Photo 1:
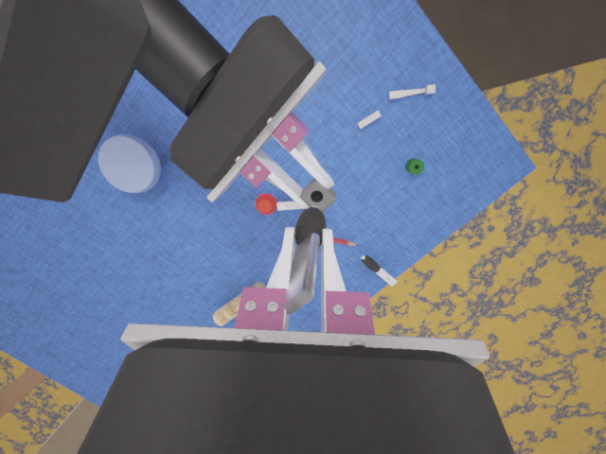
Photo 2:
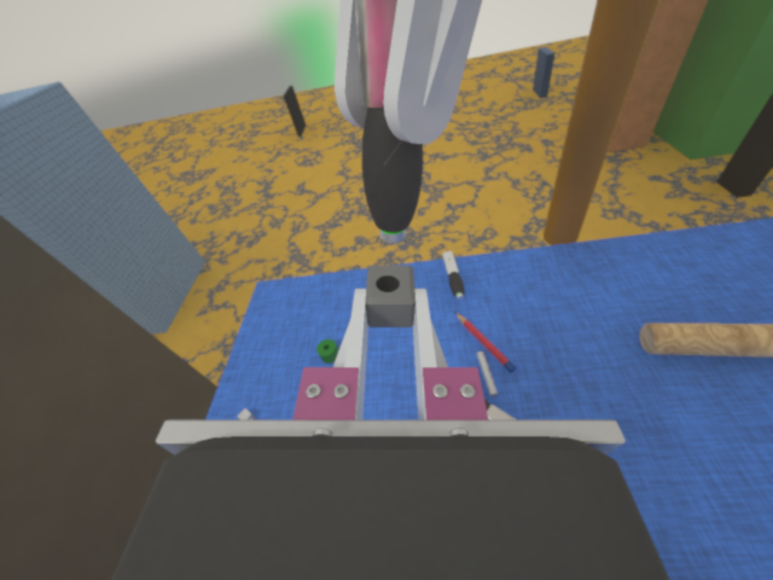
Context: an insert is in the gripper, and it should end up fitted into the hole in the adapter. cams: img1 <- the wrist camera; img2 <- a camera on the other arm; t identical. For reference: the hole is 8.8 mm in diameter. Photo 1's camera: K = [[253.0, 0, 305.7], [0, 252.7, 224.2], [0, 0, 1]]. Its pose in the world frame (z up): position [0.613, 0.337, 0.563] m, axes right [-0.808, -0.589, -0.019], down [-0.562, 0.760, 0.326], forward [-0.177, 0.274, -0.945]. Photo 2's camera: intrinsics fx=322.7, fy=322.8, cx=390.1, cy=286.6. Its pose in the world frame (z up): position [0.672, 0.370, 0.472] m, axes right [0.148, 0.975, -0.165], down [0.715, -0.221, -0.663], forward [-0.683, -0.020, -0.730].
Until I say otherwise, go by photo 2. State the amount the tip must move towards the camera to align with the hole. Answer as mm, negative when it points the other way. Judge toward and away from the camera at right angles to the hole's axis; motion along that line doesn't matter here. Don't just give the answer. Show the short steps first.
Photo 2: tip at x=392, y=235, hole at x=387, y=283
Photo 1: tip at x=314, y=211, hole at x=316, y=196
Let g be the gap along the axis, d the offset away from photo 2's camera, and s the offset to the right in photo 2
s ≈ 1.8 mm
In photo 2 it looks 16.2 mm out along the axis: 0.7 g + 0.72 d - 0.01 s = 16.2
In photo 1 it looks 0.4 mm across the axis (right is positive): 0.84 d - 0.54 s = 0.4
Solving: g = 21.5 mm, d = 1.6 mm
Answer: +1.6

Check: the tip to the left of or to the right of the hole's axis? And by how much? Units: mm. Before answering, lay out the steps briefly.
Tip at x=392, y=235, hole at x=387, y=283
Gap along the axis ≈ 21.5 mm
Pushed straight in, it lands at x=392, y=280
Its miss has a component of 4.8 px to the right
Scale that way ≈ 2.6 px/mm
Offset = 4.8 / 2.6 = 1.8 mm
Answer: right, 1.8 mm
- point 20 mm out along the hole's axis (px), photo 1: x=314, y=207
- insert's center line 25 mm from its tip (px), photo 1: x=310, y=229
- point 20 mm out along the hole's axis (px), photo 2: x=387, y=242
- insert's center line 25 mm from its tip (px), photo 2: x=392, y=163
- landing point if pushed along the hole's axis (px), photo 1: x=316, y=199

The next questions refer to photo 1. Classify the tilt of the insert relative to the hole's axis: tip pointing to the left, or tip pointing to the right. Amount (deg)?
left, 1°
